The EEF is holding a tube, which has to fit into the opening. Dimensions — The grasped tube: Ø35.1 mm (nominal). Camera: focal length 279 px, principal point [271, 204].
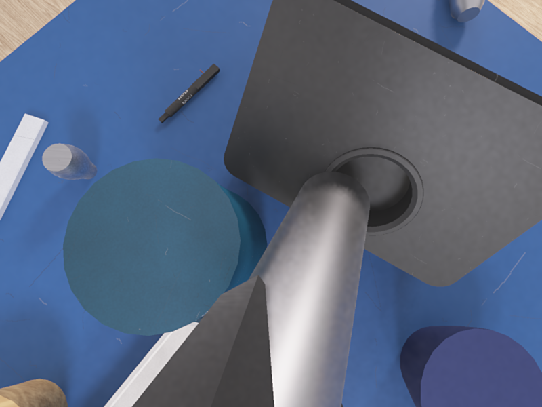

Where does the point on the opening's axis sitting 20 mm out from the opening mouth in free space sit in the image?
[365, 219]

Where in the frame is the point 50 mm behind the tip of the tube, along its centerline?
[308, 273]

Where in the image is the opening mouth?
[367, 196]

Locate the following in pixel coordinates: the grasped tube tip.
[332, 203]

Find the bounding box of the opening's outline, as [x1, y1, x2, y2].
[328, 158, 412, 229]

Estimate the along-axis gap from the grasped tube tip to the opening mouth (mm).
0.5 mm

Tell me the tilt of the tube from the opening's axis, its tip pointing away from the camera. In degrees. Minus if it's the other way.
0

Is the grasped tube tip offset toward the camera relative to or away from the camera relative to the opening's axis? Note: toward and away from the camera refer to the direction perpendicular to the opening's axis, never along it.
away

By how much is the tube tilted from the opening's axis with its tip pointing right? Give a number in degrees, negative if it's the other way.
1

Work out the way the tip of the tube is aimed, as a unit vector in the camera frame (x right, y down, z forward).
[0.35, -0.51, 0.79]

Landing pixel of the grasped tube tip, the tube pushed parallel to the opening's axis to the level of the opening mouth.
[333, 203]

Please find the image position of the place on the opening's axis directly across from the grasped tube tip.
[367, 196]

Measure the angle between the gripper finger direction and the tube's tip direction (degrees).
24 degrees
